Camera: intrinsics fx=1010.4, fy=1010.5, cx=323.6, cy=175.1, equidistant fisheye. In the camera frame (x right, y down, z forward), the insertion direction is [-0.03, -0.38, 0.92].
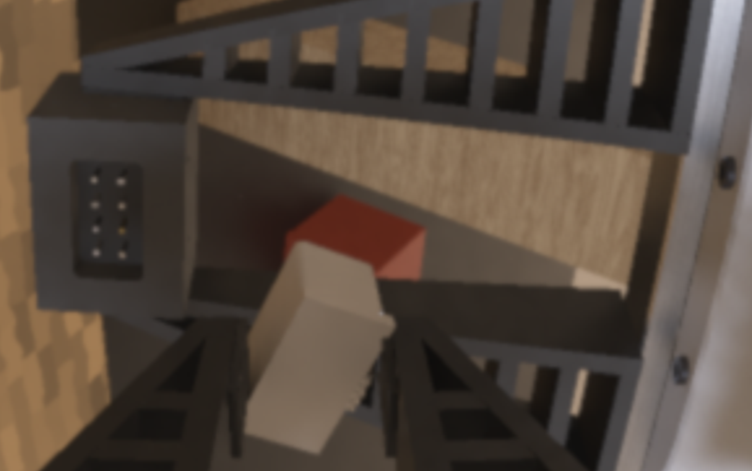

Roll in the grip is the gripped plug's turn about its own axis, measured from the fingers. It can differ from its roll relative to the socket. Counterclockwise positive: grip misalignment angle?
-25°

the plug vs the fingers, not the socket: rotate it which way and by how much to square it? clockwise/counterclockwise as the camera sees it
counterclockwise, 25°

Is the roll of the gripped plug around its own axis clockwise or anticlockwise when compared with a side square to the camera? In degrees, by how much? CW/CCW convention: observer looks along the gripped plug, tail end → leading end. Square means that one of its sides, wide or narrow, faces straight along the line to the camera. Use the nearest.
Clockwise, 29°

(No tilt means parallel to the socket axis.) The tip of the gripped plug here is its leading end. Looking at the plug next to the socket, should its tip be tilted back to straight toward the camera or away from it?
Its tip should be tilted back away from the camera.

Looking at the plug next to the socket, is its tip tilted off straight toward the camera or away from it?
Its tip is tilted off toward the camera.

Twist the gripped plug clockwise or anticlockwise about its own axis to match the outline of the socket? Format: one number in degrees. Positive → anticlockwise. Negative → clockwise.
21

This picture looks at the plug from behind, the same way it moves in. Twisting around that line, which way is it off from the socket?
Clockwise.

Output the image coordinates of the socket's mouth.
(106, 222)

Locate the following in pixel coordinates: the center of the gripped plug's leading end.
(304, 312)

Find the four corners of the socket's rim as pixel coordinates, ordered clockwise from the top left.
(69, 159), (142, 162), (143, 282), (73, 277)

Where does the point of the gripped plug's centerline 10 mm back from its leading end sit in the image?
(309, 358)

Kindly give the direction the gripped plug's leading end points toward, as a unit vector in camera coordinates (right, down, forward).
[-0.08, -0.45, 0.89]

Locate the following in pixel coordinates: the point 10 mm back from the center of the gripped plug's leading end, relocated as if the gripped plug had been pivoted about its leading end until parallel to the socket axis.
(305, 353)

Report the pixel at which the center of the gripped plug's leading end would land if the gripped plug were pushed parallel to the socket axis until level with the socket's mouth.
(301, 230)

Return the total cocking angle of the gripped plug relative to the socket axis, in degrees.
5°
